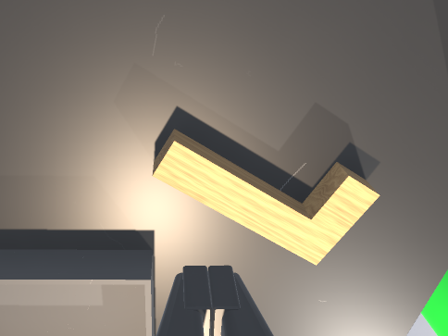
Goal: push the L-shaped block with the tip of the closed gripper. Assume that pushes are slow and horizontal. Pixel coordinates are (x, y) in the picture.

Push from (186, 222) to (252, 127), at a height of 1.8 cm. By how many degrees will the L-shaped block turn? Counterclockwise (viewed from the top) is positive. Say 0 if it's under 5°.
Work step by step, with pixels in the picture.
In the picture, it goes mostly up.
The center of mass is at (268, 199). Projected to the push's height, it's at (270, 204).
The push's line passes left of the center of mass.
Pushing up, left of the center of mass, turns it clockwise.
Answer: -43
